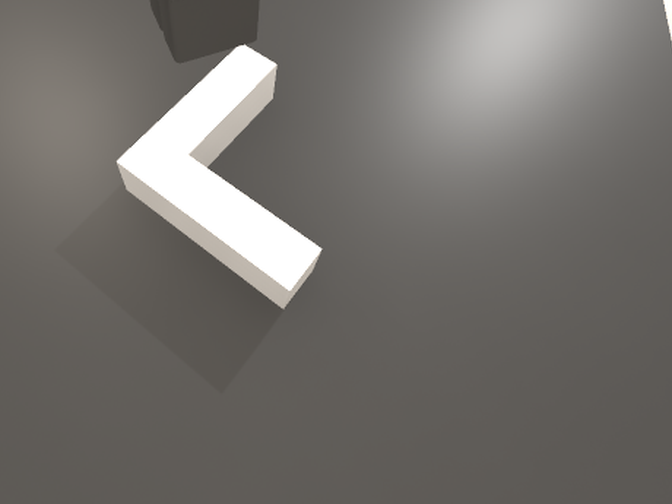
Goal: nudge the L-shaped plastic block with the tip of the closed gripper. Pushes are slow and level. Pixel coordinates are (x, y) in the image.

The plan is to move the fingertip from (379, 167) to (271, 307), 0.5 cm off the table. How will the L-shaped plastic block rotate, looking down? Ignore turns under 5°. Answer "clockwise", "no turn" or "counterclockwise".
clockwise
